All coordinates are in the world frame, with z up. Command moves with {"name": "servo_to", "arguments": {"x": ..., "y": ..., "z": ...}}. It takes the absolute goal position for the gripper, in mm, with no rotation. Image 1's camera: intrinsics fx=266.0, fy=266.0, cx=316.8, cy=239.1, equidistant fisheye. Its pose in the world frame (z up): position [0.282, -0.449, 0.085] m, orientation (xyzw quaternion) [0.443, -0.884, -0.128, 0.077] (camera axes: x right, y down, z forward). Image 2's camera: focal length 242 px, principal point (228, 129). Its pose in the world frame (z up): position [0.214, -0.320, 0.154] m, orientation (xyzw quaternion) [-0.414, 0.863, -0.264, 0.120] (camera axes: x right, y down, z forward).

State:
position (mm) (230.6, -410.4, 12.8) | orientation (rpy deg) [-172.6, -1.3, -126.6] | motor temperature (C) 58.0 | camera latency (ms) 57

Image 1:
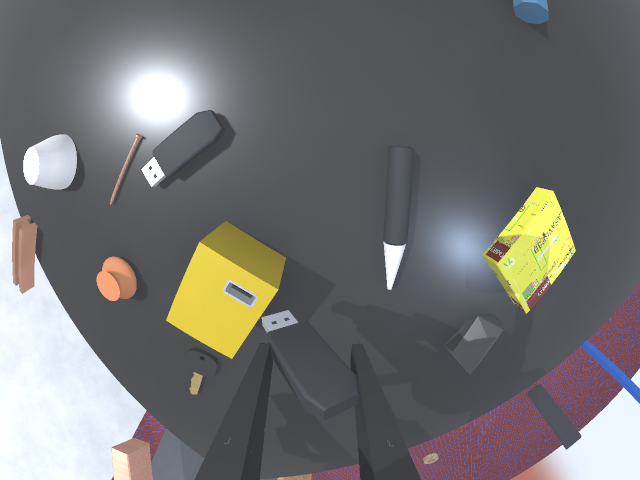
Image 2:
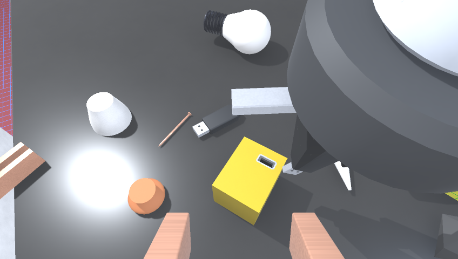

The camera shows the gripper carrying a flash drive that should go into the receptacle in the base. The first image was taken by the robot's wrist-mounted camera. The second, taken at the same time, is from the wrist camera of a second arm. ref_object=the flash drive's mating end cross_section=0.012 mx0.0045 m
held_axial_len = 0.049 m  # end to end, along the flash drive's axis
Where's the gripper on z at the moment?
12.8
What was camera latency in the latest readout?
57 ms
